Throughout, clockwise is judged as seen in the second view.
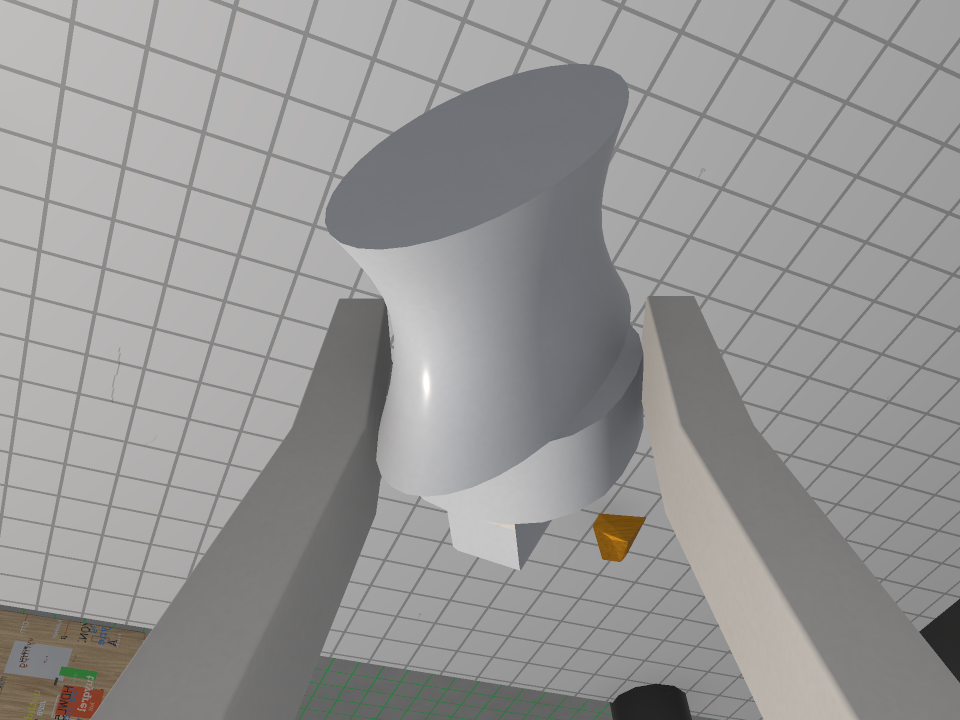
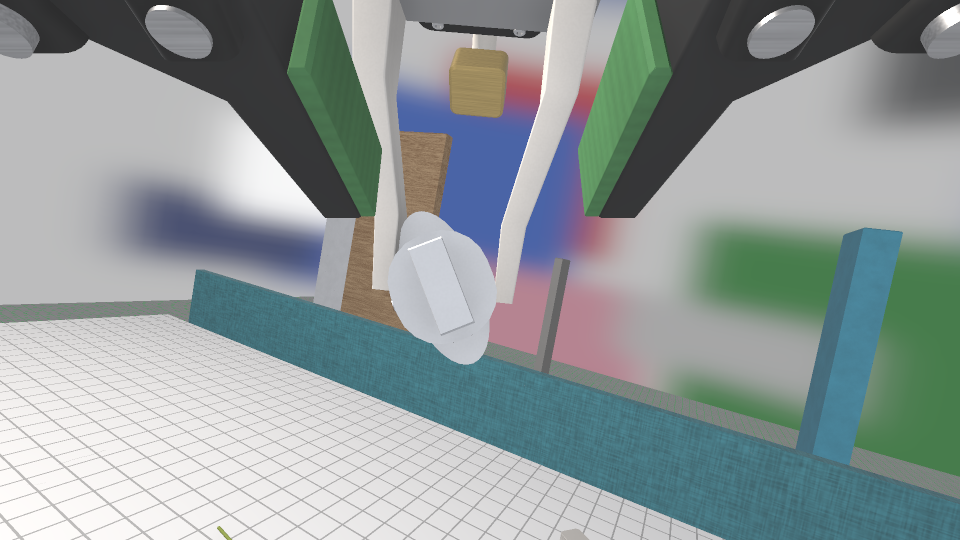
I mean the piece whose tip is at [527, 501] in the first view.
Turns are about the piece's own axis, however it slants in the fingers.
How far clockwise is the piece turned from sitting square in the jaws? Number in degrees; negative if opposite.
-27
